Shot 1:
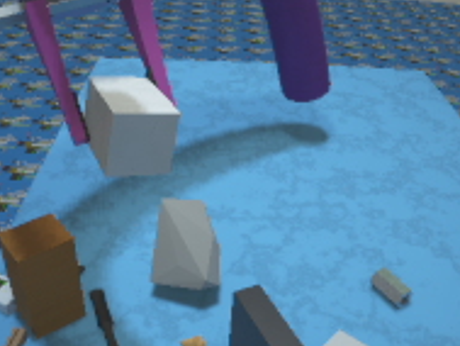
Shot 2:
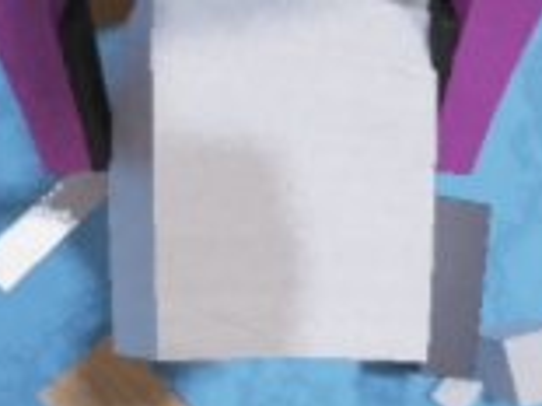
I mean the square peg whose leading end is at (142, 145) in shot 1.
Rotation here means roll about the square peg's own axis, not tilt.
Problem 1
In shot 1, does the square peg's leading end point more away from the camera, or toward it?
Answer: toward
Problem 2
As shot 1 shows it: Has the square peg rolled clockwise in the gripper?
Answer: yes
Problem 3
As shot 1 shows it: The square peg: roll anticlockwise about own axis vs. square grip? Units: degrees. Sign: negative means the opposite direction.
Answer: -18
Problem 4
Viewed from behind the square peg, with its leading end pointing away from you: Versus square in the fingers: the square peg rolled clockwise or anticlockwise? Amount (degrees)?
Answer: anticlockwise, 18°
